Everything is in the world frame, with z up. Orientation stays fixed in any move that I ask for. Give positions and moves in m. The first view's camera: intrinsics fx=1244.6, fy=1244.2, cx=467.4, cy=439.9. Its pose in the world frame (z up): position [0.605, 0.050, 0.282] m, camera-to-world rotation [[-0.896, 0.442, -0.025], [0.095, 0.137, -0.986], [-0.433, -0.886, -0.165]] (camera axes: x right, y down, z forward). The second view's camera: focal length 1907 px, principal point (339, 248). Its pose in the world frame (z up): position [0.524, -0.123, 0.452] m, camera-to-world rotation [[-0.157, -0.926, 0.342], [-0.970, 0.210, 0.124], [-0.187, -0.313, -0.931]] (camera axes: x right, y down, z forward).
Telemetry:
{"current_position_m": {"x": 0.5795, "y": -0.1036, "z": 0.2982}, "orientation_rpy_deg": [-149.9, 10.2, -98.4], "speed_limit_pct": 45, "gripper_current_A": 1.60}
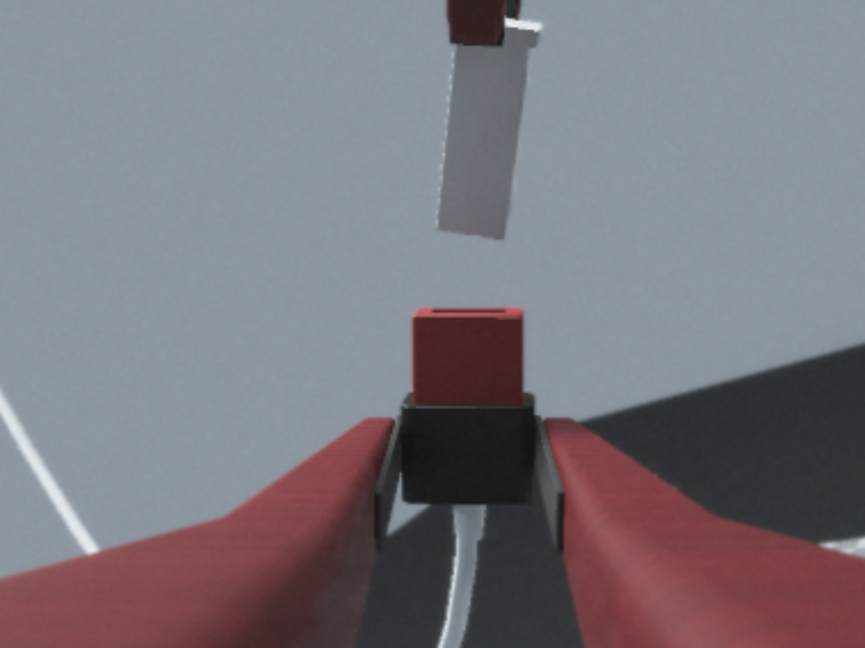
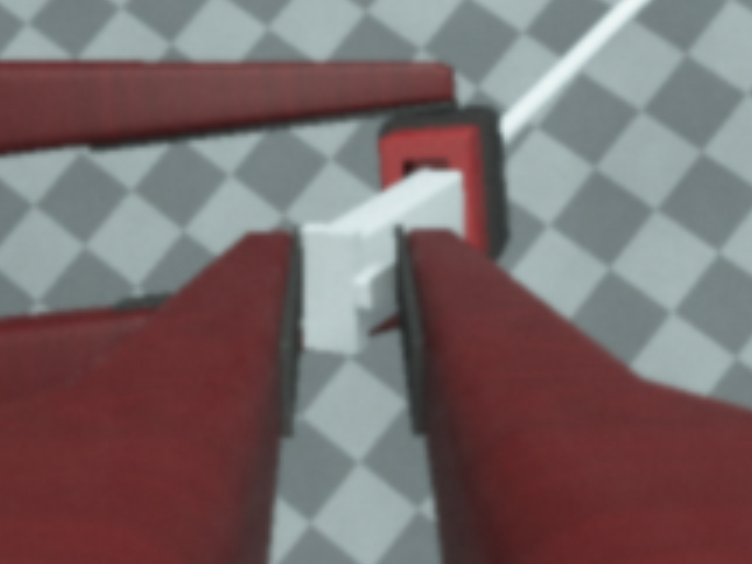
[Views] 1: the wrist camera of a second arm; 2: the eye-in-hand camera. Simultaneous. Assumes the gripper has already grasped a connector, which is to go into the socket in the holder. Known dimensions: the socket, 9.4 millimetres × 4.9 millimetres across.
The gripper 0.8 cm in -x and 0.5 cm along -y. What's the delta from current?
{"x": -0.0080, "y": -0.0050, "z": 0.0000}
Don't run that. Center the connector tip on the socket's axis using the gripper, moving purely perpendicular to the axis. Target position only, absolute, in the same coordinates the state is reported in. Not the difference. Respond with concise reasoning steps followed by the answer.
Now at {"x": 0.5795, "y": -0.1036, "z": 0.2982}
Move by {"x": 0.0006, "y": 0.0024, "z": 0.0001}
x: 0.5795 + 0.0006 = 0.5801
y: -0.1036 + 0.0024 = -0.1012
z: 0.2982 + 0.0001 = 0.2983
Answer: {"x": 0.5801, "y": -0.1012, "z": 0.2983}
